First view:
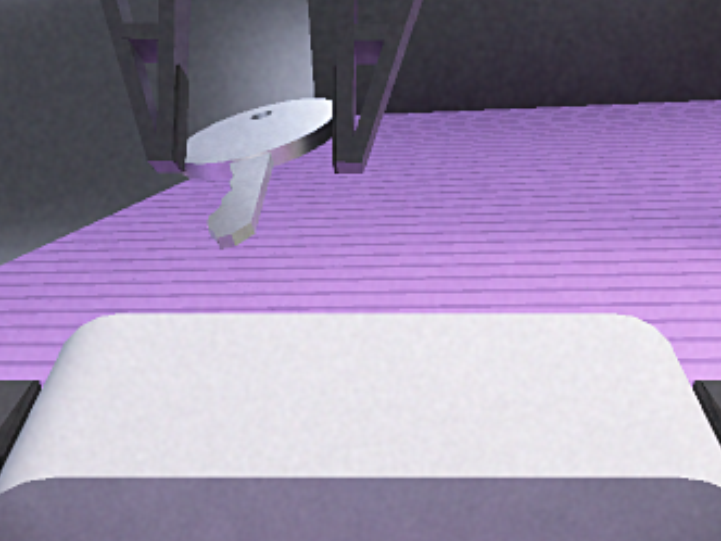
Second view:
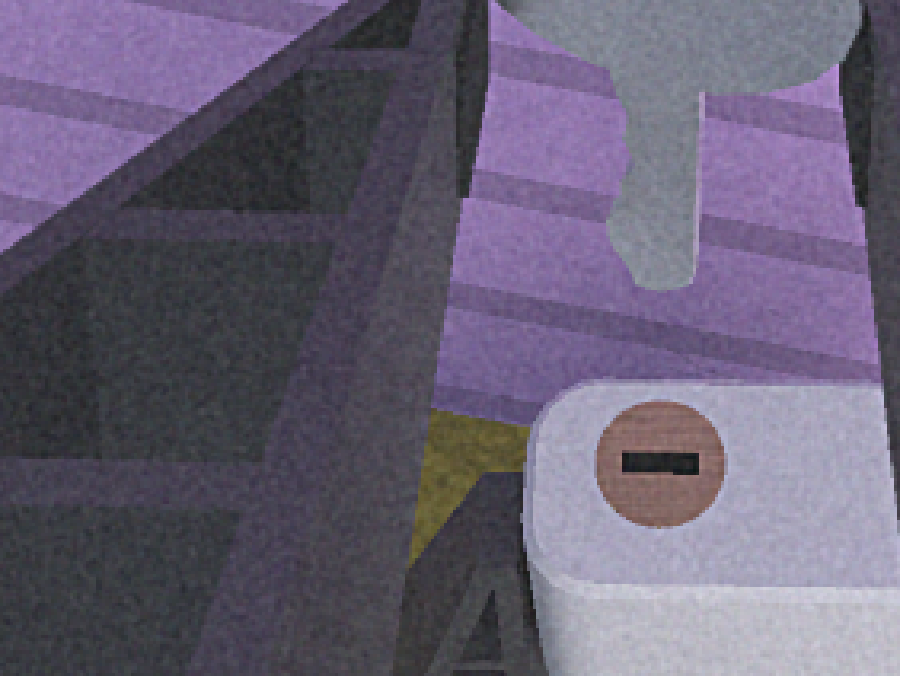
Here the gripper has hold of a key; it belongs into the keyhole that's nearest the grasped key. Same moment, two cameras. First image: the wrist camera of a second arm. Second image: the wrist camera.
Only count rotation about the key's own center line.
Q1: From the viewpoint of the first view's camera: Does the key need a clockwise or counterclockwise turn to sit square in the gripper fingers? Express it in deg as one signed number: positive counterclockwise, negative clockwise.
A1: -15

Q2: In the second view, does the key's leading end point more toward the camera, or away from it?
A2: away

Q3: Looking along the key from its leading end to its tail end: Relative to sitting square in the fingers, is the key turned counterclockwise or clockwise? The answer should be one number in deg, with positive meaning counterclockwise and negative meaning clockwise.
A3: 15

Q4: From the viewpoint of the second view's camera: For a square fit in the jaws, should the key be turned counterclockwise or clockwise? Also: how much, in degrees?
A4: 15° counterclockwise

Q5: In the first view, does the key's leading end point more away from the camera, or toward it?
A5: toward
